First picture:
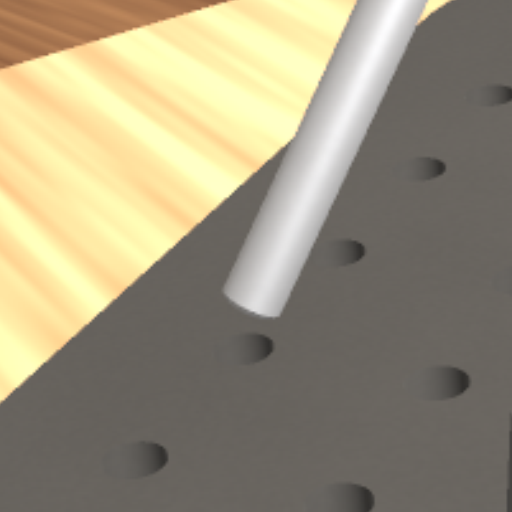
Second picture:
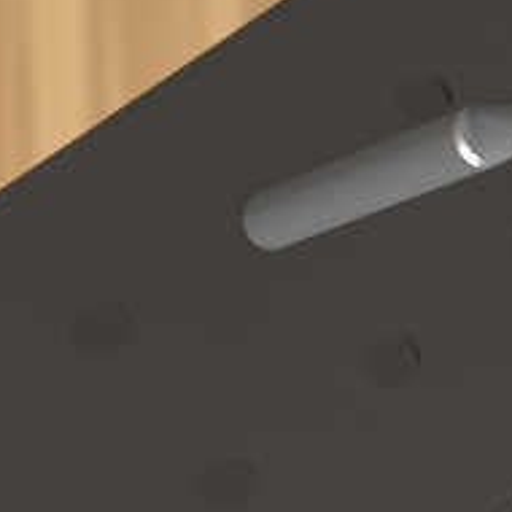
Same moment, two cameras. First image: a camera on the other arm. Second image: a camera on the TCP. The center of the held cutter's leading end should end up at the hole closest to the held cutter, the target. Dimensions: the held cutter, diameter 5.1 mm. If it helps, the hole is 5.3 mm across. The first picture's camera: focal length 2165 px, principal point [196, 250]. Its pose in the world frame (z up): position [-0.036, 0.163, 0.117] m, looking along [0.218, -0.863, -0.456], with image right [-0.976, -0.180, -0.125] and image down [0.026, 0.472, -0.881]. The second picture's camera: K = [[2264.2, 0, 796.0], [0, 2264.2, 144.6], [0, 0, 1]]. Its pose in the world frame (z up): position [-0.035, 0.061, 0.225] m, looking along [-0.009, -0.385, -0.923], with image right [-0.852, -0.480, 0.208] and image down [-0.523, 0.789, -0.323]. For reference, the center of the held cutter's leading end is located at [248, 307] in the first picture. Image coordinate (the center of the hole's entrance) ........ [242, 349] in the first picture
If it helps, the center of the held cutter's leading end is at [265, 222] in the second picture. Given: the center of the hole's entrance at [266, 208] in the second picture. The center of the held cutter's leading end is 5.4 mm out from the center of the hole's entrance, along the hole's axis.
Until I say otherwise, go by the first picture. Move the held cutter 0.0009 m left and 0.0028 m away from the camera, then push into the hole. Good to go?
Not yet. Tilt the held cutter's rear end 31.1° left and 10.7° towards the camera, pivoting on its bottom. Then make that move, and slide it straight in.
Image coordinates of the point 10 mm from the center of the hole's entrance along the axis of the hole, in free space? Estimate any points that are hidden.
[228, 243]
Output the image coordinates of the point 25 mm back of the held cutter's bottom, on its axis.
[379, 28]
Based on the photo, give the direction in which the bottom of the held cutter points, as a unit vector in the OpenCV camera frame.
[-0.40, 0.88, 0.25]
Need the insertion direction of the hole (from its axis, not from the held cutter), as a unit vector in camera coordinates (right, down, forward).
[0.13, 0.88, 0.46]
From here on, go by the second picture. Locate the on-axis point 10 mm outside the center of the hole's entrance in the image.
[266, 173]
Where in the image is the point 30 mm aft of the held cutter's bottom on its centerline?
[476, 138]
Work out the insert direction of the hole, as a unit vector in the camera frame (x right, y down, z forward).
[-0.21, 0.32, 0.92]
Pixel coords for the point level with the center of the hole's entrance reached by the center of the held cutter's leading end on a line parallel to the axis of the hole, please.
[265, 240]
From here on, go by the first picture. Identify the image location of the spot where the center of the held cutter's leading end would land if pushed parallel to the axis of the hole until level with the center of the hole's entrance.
[256, 364]
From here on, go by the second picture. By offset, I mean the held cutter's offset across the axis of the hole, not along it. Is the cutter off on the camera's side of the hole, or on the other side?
the camera's side
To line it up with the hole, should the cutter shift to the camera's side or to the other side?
the other side
